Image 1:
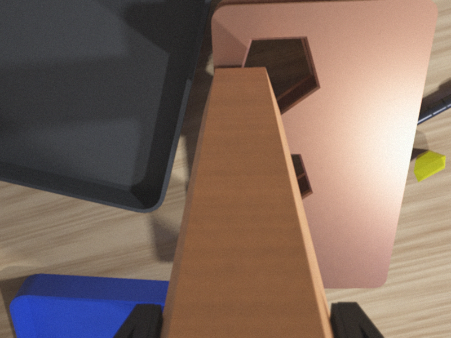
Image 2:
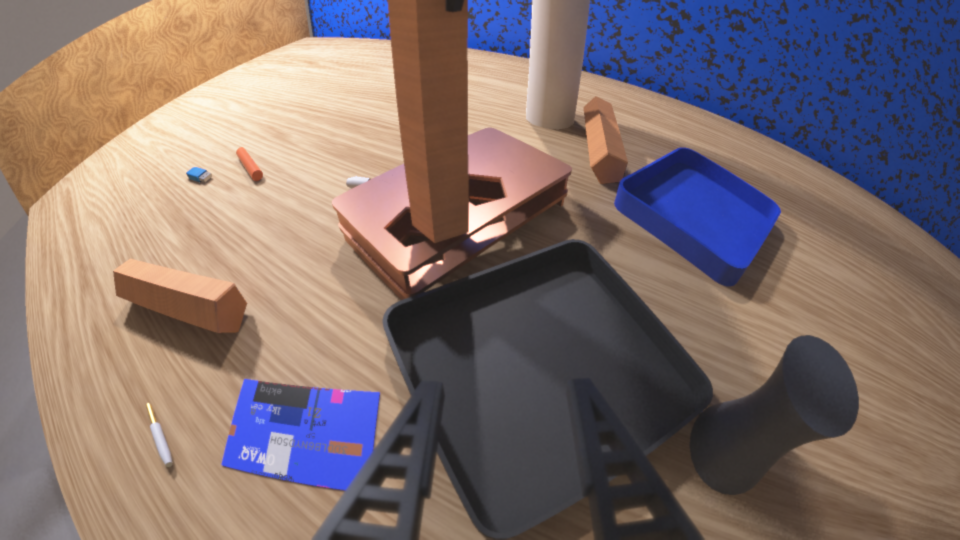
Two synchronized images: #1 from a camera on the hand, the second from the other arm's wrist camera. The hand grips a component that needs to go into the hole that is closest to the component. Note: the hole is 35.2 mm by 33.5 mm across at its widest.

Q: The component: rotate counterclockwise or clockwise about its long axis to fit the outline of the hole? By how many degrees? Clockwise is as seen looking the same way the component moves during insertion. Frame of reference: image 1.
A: 0°
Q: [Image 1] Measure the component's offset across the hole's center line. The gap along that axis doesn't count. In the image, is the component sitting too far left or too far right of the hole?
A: Left
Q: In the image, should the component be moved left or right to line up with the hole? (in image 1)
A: Right
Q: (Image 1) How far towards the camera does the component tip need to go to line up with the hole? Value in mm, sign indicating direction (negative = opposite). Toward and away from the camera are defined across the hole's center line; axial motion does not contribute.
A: 6.1
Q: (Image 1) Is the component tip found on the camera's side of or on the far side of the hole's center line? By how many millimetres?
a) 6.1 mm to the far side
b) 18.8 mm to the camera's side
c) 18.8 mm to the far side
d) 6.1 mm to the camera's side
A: a
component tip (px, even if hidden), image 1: [240, 99]
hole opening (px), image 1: [277, 75]
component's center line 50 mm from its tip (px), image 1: [242, 150]
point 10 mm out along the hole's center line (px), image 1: [279, 82]
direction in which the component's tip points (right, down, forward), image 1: [0.03, -0.48, 0.88]
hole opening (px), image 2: [415, 224]
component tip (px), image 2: [442, 223]
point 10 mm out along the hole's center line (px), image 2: [413, 211]
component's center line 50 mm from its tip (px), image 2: [437, 146]
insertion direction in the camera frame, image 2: [-0.02, 0.68, 0.73]
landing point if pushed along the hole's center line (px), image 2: [443, 231]
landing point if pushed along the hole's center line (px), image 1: [240, 95]
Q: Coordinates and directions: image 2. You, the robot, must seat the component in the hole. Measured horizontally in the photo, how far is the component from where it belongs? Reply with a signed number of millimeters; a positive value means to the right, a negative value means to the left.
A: +15.9 mm
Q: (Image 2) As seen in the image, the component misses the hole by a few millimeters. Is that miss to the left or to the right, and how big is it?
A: To the right, 15.9 mm
